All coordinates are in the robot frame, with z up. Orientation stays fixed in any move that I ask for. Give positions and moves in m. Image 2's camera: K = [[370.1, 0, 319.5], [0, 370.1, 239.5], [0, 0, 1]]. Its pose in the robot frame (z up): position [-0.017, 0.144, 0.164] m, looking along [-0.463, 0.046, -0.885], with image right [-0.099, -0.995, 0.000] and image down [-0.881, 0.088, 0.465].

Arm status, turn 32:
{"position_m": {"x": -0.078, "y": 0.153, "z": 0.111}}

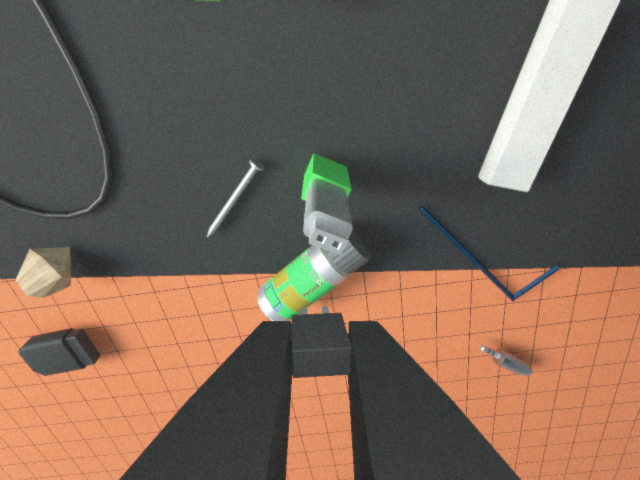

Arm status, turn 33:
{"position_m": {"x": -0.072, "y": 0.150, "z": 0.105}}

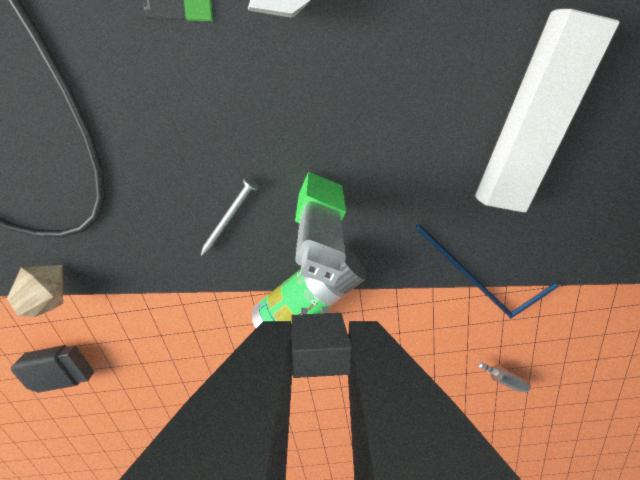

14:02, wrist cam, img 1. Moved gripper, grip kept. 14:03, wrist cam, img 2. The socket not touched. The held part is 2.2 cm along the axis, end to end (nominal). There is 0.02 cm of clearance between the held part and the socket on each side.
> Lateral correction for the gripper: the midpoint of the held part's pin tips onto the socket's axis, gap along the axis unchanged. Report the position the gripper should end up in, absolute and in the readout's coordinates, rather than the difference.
{"x": -0.075, "y": 0.149, "z": 0.105}
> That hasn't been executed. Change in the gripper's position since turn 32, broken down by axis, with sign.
{"x": 0.006, "y": -0.003, "z": -0.006}
